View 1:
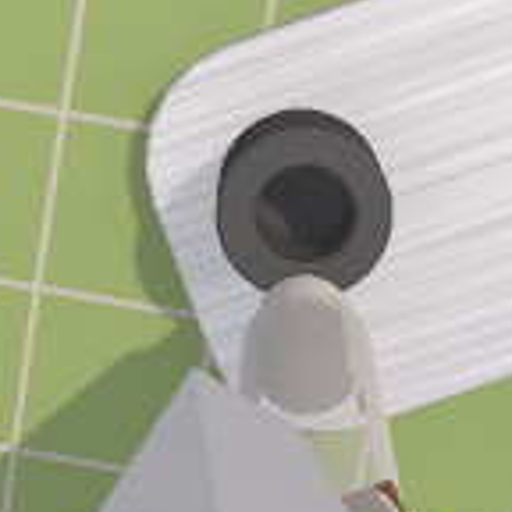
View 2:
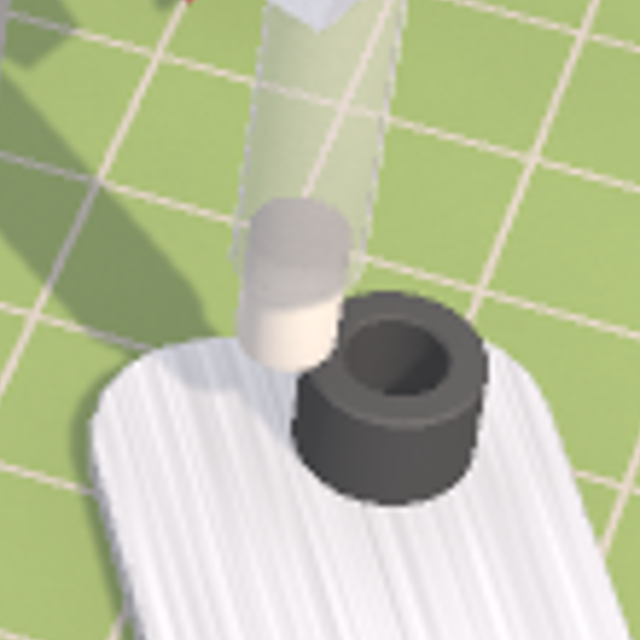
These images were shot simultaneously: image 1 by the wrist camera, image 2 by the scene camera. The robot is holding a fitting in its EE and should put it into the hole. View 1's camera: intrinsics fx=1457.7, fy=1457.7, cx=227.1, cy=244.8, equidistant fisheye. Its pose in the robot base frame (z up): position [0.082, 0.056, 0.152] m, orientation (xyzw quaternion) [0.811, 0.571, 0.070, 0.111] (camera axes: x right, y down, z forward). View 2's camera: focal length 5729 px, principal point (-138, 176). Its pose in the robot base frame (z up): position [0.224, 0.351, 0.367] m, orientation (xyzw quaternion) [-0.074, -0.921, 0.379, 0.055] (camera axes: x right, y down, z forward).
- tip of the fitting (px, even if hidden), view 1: (304, 320)
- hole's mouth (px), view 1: (304, 216)
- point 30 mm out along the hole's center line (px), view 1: (322, 329)
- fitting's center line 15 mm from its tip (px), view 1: (308, 380)
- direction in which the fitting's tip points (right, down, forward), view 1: [0.03, -0.25, 0.97]
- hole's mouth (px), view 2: (396, 355)
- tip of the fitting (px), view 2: (284, 336)
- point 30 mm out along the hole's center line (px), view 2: (440, 87)
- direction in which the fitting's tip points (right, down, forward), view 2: [-0.06, 0.72, 0.69]
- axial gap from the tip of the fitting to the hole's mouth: 0.2 mm
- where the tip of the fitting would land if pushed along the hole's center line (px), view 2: (284, 338)
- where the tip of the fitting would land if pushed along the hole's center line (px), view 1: (304, 319)

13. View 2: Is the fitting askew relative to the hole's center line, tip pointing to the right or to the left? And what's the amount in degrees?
left, 1 degree

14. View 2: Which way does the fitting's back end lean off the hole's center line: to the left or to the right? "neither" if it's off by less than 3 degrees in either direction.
neither

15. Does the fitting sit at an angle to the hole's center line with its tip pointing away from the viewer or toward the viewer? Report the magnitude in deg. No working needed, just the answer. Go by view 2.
toward, 1 degree

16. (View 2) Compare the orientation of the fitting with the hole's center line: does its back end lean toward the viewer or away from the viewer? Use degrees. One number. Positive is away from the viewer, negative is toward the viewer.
1
